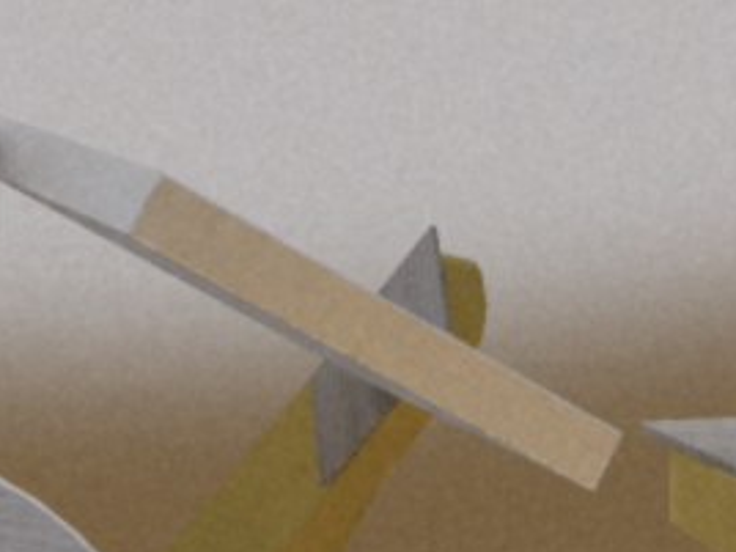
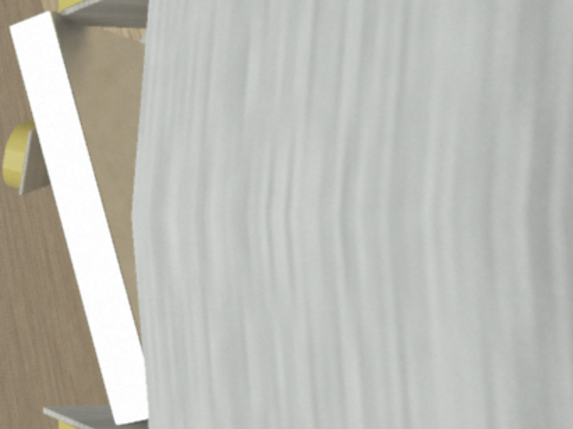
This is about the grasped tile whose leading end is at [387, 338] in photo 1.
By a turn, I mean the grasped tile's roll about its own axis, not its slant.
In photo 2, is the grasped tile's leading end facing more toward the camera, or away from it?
Away

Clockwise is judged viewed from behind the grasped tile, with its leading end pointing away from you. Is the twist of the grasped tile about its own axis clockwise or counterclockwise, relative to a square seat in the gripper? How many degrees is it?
Counterclockwise, 16.0°
